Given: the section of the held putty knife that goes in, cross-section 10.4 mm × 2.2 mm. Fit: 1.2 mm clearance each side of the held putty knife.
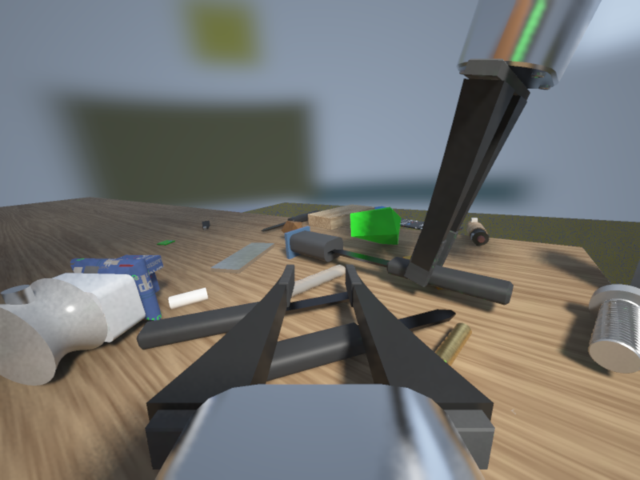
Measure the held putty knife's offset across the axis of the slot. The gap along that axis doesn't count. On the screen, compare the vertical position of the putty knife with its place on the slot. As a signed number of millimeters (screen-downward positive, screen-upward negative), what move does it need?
+2.3 mm
